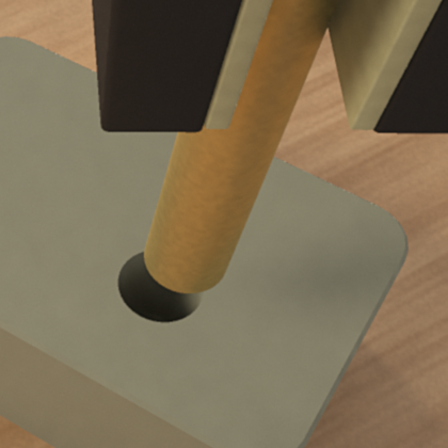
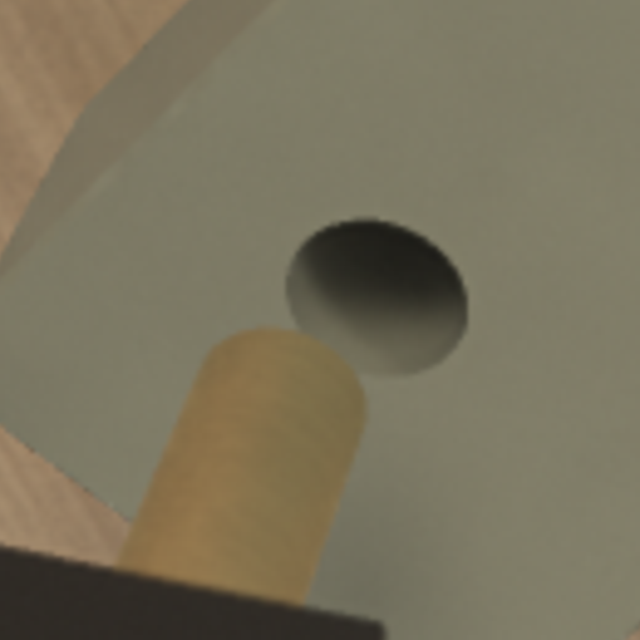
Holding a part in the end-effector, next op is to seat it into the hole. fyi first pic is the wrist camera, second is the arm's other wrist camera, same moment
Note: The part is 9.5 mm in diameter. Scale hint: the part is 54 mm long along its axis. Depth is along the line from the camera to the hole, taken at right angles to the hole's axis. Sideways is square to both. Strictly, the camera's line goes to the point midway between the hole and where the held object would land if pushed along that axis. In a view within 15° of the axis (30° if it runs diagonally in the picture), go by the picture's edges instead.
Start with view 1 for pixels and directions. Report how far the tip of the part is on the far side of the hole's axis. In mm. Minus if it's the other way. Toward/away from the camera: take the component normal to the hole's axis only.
-2.7
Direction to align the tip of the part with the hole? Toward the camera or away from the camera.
away
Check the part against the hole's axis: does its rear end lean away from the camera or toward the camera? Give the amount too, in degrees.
0 degrees
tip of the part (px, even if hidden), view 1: (184, 260)
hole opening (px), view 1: (160, 285)
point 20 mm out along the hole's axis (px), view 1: (191, 190)
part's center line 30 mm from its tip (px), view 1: (246, 82)
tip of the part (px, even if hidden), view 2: (284, 395)
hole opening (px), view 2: (377, 299)
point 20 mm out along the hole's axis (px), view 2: (309, 488)
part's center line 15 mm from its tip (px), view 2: (224, 547)
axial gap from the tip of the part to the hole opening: 10.8 mm
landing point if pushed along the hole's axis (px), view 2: (321, 297)
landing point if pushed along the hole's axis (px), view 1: (168, 307)
